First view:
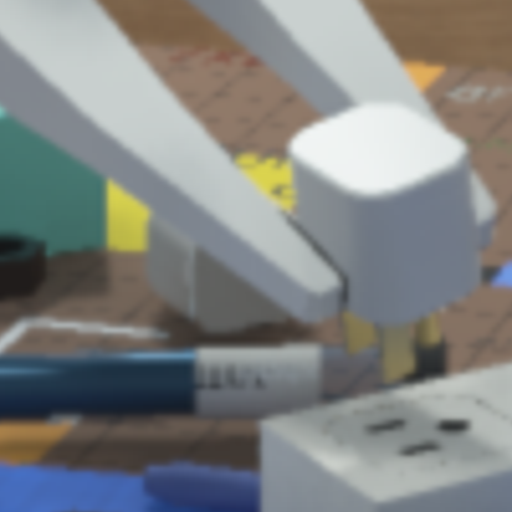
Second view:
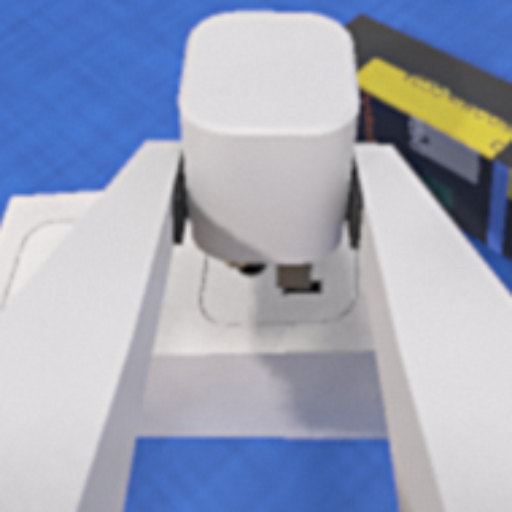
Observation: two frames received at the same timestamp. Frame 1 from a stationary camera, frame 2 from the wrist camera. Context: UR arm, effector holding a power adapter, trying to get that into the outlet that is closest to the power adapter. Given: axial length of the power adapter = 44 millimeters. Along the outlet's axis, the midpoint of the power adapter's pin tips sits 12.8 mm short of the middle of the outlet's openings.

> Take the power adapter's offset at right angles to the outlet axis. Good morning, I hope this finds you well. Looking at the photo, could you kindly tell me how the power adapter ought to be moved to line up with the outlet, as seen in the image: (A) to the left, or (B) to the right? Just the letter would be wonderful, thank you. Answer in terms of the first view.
B
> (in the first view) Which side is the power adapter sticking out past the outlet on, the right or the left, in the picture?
left
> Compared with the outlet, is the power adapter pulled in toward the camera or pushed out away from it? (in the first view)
Pushed out
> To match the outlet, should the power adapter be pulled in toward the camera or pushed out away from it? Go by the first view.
Pulled in
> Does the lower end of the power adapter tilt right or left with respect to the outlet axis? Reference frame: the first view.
right
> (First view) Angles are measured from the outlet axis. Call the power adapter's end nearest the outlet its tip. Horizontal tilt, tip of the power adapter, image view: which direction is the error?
Right
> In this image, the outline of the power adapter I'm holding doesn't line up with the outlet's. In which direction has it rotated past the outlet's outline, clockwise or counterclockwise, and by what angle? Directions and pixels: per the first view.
Counterclockwise, 4°.
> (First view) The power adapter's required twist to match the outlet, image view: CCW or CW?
CW
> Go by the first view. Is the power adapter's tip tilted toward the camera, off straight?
No.
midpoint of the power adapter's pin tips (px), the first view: x=402, y=352
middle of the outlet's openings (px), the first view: x=426, y=432
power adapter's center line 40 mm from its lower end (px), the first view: x=379, y=165
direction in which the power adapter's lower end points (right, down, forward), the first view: [0.10, 0.91, 0.39]
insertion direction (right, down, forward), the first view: [0.01, 0.98, 0.21]
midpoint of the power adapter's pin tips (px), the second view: x=265, y=261
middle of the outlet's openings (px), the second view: x=279, y=262
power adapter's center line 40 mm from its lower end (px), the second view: x=269, y=86
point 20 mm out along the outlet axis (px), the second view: x=262, y=201
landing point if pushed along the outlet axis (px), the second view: x=276, y=297
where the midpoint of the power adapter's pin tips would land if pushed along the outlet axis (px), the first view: x=403, y=416
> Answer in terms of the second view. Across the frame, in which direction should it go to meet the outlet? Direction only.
right
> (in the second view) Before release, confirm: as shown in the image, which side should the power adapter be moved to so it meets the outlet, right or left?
Right
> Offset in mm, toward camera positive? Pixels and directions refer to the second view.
8.4 mm
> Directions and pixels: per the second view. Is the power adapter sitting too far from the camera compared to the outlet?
No
